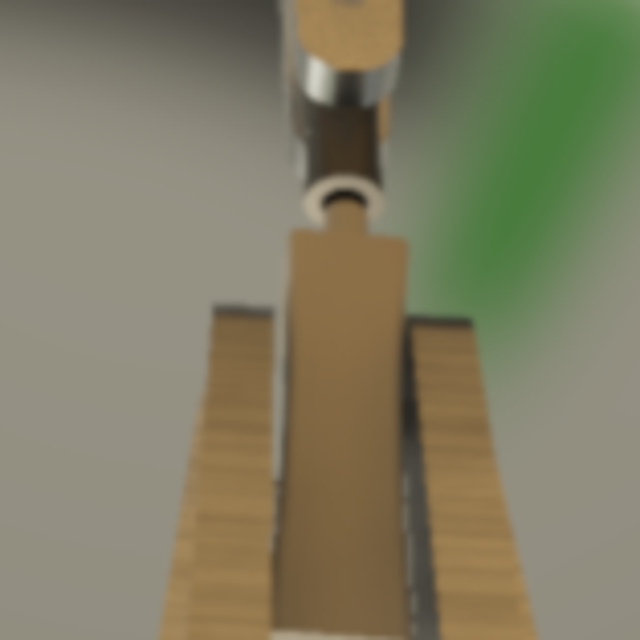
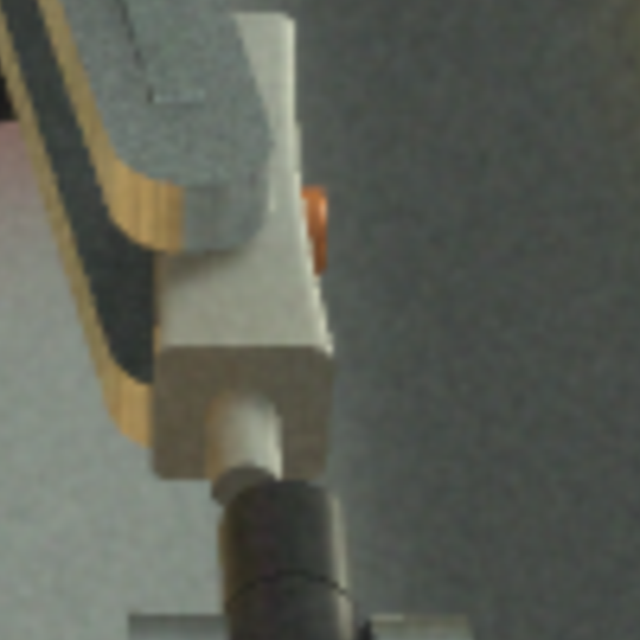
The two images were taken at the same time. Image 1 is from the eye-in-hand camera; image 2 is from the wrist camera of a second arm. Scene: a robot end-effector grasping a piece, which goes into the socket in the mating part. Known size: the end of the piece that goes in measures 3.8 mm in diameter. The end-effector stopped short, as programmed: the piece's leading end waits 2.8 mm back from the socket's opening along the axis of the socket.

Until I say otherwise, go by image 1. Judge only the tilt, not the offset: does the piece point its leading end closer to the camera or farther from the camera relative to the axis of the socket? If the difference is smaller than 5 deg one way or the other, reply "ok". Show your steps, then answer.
If it were straight, the piece would be seen about 51° from end-on
It's seen about 50° from end-on
Its rear end leans 51 - 50 = 1° closer to the camera, so its leading end points farther from the camera
=> ok
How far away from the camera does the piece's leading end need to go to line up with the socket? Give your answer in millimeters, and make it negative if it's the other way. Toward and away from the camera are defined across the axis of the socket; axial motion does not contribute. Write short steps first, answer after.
Image 1: leading end at (345, 216), socket at (344, 203)
Image 2: leading end at (246, 490), socket at (284, 530)
Let g be the gap along the axis, d the offset away from image 1's camera, and s the offset to the right in image 1
s ≈ 0.1 mm
In image 1 it looks 1.0 mm out along the axis: 0.77 g + 0.64 d = 1.0
In image 2 it looks -1.8 mm across the axis (right is positive): 0.98 d - 0.2 s = -1.8
Solving: g = 2.8 mm, d = -1.8 mm
=> 1.8
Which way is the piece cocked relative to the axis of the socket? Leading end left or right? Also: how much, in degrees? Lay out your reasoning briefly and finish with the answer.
Leading end at (345, 216)
30 mm back along its center line: (337, 568)
If it were straight, that would be at (360, 574)
The difference has a component of 23.2 px left
At about 15.06 px/mm, that's 23.2 / 15.06 = 1.5 mm
Its rear end leans asin(1.5 / 30) = 3° that way, so its leading end points right
=> Right, 3 deg
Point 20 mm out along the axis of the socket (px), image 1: (353, 418)
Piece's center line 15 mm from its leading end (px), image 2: (232, 300)
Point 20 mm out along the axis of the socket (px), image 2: (267, 290)
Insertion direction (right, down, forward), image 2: [-0.01, 0.48, -0.88]
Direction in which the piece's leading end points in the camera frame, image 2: [0.01, 0.53, -0.85]
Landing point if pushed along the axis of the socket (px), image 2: (248, 527)
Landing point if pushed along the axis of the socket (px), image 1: (344, 189)
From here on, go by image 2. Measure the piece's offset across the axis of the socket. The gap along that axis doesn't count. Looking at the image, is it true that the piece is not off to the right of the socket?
Yes
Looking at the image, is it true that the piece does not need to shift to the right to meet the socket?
No
